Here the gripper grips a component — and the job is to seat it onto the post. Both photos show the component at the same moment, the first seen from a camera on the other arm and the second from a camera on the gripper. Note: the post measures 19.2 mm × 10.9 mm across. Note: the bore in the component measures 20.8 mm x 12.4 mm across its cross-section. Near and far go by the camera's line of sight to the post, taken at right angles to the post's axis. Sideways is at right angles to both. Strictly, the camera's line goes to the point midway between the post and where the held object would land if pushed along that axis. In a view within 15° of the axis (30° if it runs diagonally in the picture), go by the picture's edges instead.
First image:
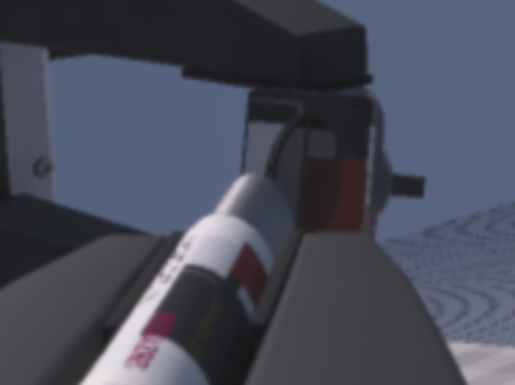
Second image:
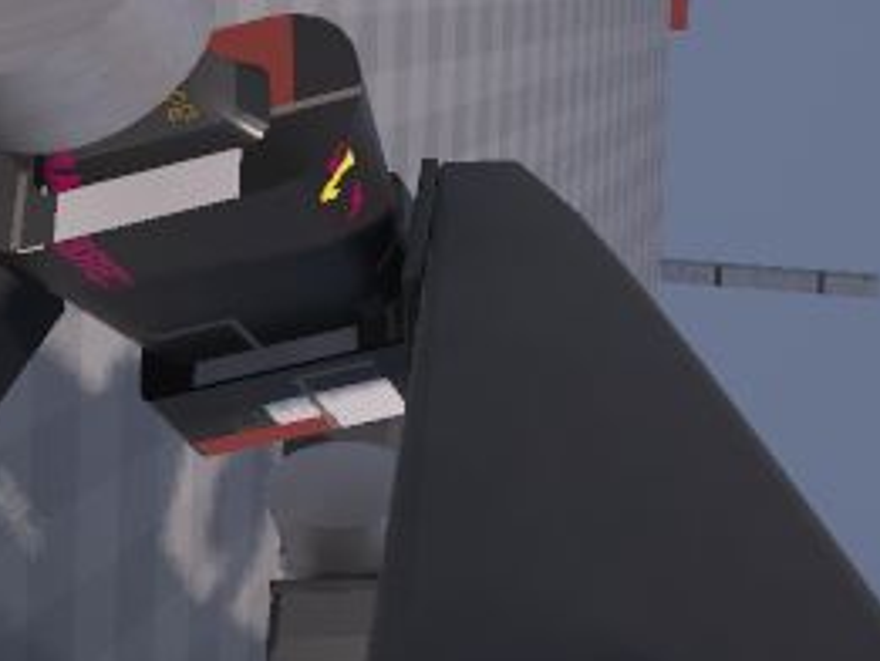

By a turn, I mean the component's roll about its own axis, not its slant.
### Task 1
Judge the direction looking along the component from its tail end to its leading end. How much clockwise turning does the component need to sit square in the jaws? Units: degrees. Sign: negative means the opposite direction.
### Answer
5
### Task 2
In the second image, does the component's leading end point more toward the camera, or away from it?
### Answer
Away
